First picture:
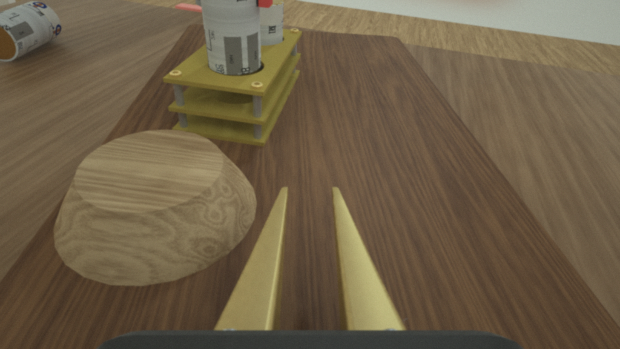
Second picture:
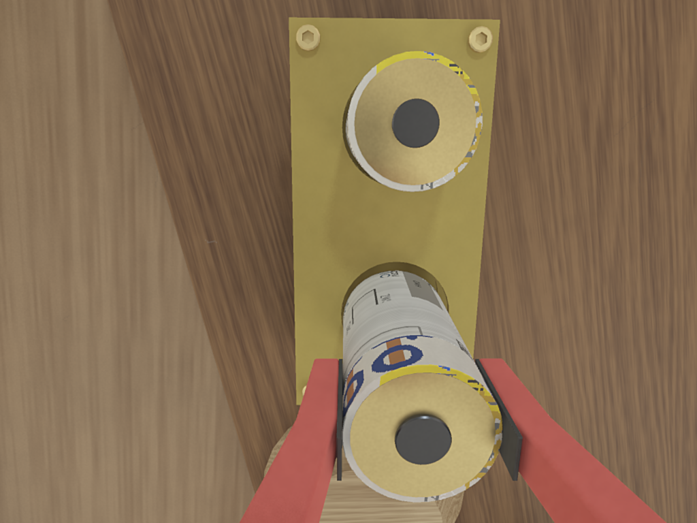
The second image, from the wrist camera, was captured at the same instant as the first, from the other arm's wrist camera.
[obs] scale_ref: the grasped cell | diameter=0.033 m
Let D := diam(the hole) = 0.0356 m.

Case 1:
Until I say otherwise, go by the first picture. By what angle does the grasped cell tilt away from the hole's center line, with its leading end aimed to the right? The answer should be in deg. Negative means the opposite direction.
1.2
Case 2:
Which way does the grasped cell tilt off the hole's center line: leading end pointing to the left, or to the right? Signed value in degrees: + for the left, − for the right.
-1.2
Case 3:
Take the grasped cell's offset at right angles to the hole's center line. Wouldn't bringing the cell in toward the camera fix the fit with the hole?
No
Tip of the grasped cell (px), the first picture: [235, 64]
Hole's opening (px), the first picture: [236, 64]
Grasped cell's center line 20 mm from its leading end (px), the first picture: [232, 32]
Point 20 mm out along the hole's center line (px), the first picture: [234, 33]
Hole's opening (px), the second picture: [395, 314]
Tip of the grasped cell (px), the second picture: [393, 318]
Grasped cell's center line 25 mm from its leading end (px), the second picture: [402, 354]
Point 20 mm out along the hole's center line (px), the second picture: [402, 338]
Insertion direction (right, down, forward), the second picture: [-0.01, -0.24, 0.97]
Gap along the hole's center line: 0.001 m
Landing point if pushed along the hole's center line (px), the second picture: [393, 317]
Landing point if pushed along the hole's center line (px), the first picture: [235, 65]
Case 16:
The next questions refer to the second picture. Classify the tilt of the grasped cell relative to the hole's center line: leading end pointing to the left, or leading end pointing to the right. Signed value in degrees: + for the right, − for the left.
1.1
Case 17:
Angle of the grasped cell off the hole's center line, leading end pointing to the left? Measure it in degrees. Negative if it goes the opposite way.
-1.1
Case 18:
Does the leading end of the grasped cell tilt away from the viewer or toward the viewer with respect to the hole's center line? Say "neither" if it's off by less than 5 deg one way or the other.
neither
